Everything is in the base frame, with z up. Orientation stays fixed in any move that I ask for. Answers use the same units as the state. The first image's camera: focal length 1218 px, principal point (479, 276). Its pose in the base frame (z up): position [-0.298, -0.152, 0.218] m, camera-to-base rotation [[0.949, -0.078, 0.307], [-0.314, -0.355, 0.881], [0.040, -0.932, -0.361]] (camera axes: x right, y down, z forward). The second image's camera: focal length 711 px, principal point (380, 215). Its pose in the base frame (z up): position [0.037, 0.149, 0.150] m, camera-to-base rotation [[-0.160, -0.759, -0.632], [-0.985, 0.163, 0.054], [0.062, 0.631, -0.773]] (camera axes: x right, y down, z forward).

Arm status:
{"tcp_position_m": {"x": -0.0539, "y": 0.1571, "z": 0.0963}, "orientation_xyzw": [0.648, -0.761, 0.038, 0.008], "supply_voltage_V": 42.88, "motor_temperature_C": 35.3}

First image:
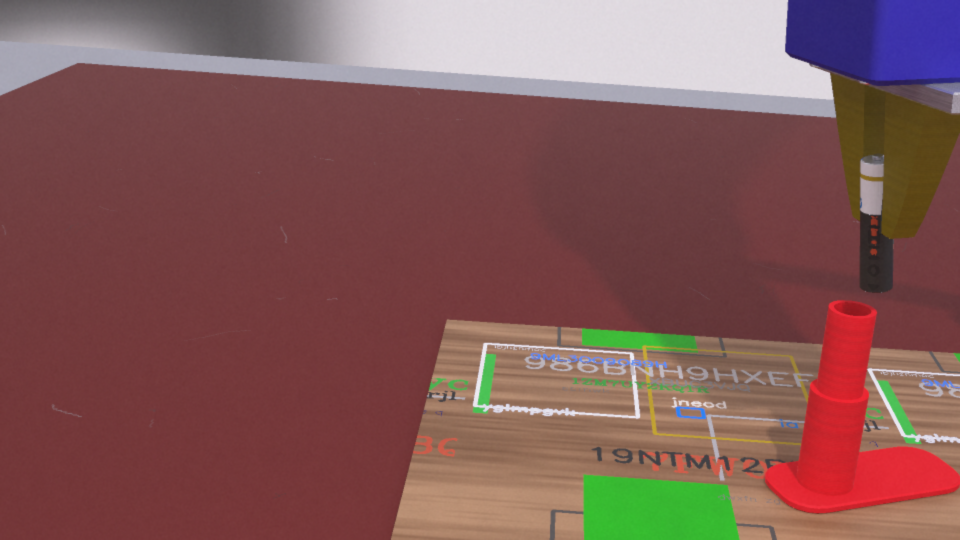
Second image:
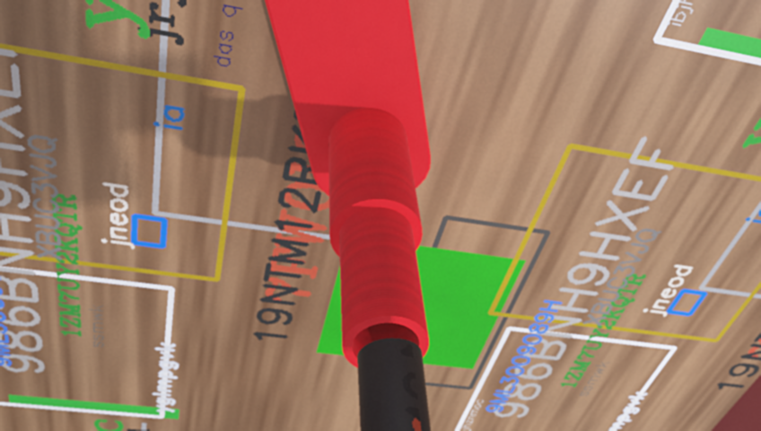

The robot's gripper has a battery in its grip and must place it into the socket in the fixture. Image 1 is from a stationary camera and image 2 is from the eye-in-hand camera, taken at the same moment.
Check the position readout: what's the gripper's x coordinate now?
-0.0539
